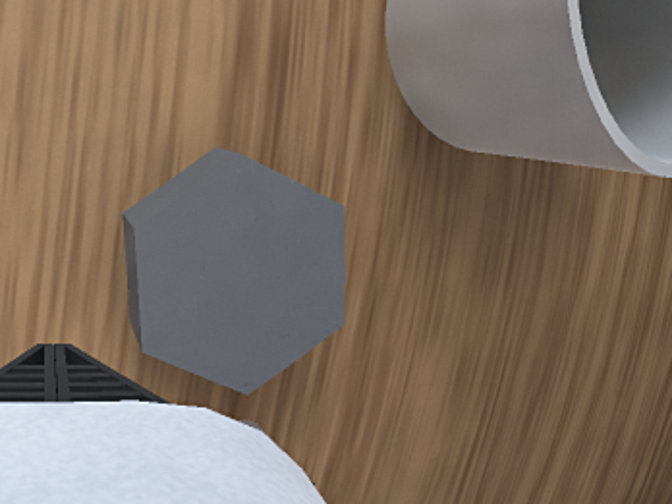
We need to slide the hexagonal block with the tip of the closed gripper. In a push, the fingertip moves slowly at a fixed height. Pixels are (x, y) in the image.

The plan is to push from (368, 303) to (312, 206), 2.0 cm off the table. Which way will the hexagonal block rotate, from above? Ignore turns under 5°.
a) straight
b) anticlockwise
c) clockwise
b
